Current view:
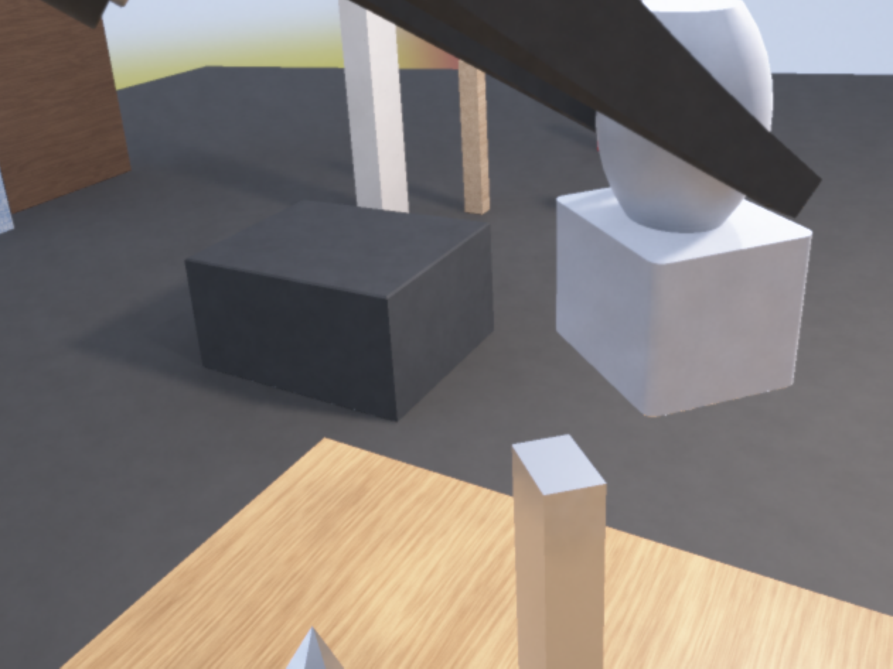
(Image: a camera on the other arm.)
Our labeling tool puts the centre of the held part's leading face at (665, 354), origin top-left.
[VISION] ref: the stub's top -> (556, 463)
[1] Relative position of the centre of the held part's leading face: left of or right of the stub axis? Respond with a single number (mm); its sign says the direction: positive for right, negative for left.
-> 19
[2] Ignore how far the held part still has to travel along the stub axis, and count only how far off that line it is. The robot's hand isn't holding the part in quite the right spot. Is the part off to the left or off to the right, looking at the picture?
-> It's off to the right.
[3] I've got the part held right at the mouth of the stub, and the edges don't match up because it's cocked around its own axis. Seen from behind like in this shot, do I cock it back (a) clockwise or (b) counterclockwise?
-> a
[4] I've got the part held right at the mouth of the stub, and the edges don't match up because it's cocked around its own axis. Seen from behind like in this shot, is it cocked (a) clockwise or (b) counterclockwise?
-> b
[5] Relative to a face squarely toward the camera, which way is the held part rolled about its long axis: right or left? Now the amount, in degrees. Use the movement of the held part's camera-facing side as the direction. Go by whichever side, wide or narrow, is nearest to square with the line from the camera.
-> 34° right
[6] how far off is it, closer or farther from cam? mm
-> closer, 25 mm
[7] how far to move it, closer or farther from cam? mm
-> farther, 25 mm
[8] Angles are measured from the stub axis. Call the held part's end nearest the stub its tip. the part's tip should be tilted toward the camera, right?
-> yes
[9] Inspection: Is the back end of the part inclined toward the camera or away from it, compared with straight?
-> The back end is inclined 2° toward the camera.
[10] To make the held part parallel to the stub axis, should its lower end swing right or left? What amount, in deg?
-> 1° right
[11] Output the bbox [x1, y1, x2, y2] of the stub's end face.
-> [511, 434, 606, 495]
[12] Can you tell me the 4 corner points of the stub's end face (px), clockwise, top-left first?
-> (511, 444), (568, 434), (606, 483), (543, 495)
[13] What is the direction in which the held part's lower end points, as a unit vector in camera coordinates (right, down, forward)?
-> [0.09, 0.92, 0.38]
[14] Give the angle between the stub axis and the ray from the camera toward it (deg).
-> 55
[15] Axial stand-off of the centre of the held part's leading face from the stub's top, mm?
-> 41 mm
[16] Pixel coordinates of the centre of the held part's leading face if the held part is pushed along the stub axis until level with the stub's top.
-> (656, 555)
